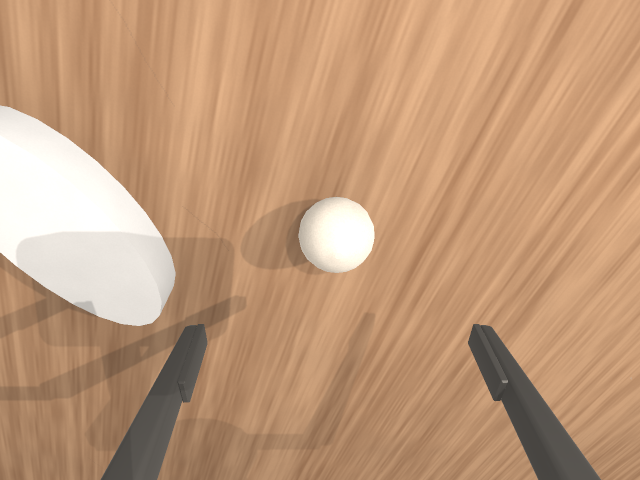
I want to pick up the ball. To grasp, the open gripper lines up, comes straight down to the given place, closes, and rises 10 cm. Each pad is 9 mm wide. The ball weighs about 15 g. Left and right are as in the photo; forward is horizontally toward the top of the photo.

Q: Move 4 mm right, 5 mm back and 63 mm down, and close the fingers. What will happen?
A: It's held firmly, and lifts cleanly.
